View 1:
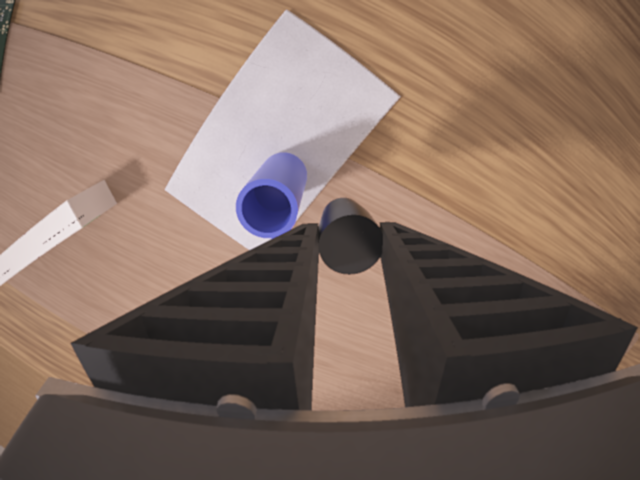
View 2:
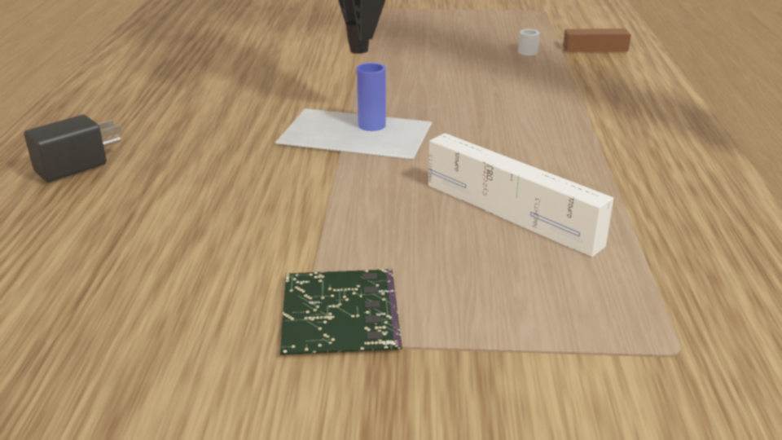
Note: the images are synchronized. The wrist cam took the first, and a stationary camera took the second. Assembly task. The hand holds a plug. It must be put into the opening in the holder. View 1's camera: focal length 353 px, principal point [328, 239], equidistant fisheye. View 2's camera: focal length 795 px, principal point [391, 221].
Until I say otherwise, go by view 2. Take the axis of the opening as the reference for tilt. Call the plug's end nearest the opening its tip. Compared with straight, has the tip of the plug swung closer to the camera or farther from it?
closer
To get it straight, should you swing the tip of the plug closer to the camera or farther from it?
farther
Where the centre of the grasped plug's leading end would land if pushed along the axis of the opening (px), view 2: [359, 56]
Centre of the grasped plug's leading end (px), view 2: [359, 51]
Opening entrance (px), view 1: [266, 209]
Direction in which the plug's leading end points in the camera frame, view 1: [-0.08, -0.42, 0.91]
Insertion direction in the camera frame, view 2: [0.00, 0.85, 0.52]
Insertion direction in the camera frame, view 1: [0.01, -0.42, 0.91]
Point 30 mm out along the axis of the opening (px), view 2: [370, 31]
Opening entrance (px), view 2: [371, 67]
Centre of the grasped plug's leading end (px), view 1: [342, 217]
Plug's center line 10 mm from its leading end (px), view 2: [358, 39]
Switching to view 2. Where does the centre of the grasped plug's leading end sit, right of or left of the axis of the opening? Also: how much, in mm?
Left, 9.5 mm
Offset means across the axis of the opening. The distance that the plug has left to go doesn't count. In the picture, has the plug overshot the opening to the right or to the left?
It has overshot to the left.
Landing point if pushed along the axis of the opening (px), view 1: [342, 213]
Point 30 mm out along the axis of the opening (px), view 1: [249, 244]
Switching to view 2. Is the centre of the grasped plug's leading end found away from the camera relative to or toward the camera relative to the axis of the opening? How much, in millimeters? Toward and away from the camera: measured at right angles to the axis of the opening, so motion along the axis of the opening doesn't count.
Away, 27.1 mm
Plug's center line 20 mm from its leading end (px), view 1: [350, 240]
